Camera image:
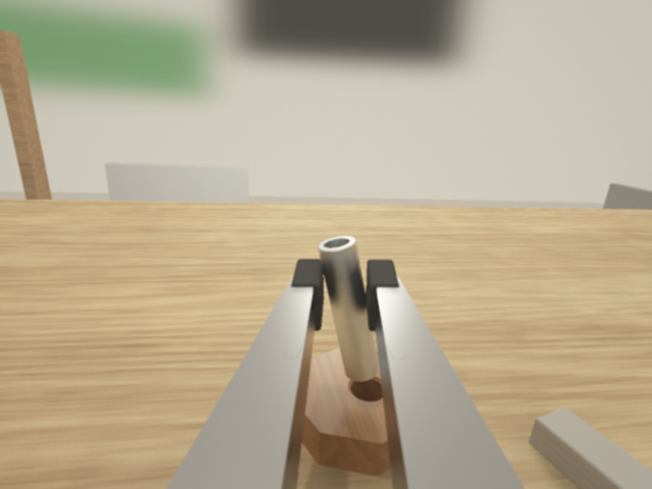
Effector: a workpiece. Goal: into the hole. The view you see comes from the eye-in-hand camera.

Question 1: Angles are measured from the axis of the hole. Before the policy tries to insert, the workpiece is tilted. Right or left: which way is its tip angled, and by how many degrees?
Right, 14 degrees

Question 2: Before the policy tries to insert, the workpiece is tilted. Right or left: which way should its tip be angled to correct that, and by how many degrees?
Left, 14 degrees

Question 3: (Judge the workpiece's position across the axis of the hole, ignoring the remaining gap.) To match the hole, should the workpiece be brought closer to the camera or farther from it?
Farther

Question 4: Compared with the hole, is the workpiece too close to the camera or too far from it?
Too close

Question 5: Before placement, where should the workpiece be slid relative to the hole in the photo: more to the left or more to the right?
It should be slid more to the right.
